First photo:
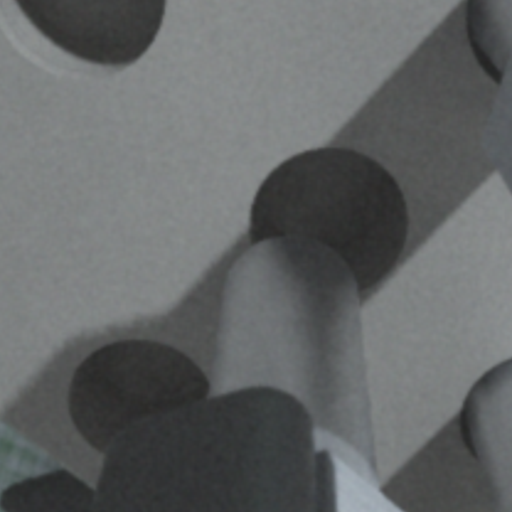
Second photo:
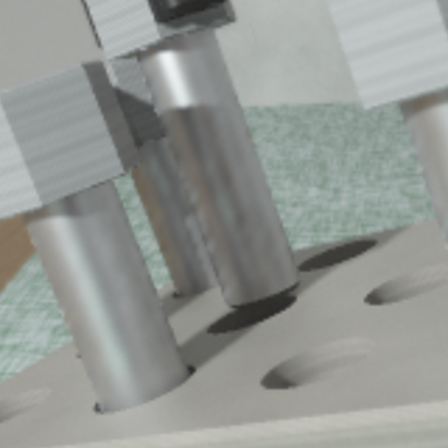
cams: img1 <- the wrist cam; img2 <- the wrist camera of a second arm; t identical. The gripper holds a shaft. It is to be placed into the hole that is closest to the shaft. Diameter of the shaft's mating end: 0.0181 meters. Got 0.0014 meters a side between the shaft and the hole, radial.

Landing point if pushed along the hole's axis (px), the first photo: (290, 292)
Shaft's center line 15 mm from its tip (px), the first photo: (289, 346)
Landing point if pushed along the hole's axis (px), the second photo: (266, 298)
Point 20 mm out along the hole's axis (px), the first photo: (335, 287)
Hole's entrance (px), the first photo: (328, 225)
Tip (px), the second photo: (265, 297)
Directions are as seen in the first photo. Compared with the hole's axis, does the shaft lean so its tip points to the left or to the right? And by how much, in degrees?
Right, 1.2°
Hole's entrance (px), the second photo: (252, 314)
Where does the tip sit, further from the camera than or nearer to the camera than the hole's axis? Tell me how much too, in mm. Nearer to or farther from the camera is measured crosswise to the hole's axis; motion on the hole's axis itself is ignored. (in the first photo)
Further, 9.1 mm
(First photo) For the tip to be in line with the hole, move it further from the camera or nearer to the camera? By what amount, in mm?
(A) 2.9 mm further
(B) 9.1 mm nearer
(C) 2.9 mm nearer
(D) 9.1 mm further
B
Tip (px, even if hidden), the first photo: (290, 293)
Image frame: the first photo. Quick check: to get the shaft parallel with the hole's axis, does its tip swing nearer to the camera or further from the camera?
Further
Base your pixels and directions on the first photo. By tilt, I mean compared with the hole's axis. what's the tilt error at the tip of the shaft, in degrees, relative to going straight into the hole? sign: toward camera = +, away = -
+1.7°
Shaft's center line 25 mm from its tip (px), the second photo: (228, 193)
